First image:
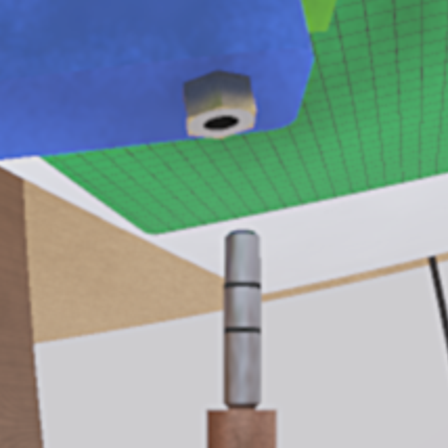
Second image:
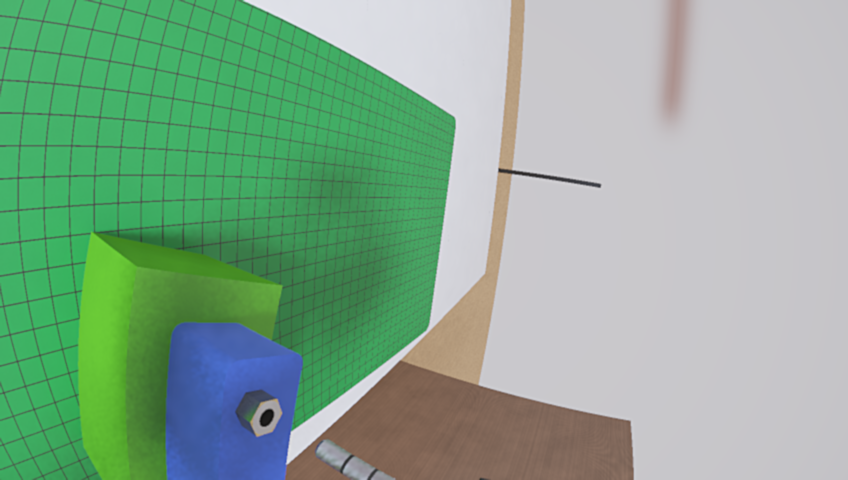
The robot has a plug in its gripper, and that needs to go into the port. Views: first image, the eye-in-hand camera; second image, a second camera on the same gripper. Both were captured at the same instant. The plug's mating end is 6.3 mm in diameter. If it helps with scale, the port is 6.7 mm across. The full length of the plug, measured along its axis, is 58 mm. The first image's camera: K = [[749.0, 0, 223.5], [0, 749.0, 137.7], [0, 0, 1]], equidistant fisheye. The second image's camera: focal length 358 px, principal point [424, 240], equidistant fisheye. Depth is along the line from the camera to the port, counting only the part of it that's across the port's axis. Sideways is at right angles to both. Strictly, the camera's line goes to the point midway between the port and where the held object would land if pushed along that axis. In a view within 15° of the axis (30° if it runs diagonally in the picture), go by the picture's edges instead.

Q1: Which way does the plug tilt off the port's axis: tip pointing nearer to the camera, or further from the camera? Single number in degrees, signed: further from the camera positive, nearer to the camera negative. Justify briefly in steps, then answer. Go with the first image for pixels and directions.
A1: If it were straight, the plug would be seen about 75° from end-on
It's seen about 77° from end-on
Its back end leans 77 - 75 = 2° further from the camera, so its tip points nearer to the camera
So: -2

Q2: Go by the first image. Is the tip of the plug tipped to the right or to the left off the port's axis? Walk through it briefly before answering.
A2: Tip at [242, 232]
30 mm back along its center line: [241, 409]
If it were straight, that would be at [269, 406]
The difference has a component of 27.9 px to the left
At about 6.16 px/mm, that's 27.9 / 6.16 = 4.5 mm
Its back end leans asin(4.5 / 30) = 9° that way, so its tip points to the right
So: right

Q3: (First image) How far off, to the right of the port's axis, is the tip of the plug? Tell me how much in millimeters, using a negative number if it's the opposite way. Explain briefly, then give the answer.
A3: Tip at [242, 232], port at [221, 123]
Gap along the axis ≈ 20.6 mm
Pushed straight in, it lands at [225, 123]
Its miss has a component of 4.1 px to the right
Scale that way ≈ 5.55 px/mm
Offset = 4.1 / 5.55 = 0.7 mm
So: 0.7

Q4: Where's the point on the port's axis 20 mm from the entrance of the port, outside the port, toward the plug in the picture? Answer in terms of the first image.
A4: [237, 229]

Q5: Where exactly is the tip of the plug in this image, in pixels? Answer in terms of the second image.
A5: [319, 446]

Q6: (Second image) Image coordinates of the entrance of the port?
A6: [266, 417]

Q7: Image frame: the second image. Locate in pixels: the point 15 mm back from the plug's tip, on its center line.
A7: [365, 475]

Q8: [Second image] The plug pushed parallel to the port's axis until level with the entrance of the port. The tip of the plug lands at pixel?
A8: [267, 415]

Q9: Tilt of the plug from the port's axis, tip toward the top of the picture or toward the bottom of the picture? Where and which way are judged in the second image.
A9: up

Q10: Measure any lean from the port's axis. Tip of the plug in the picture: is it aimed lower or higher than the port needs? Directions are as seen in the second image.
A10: higher
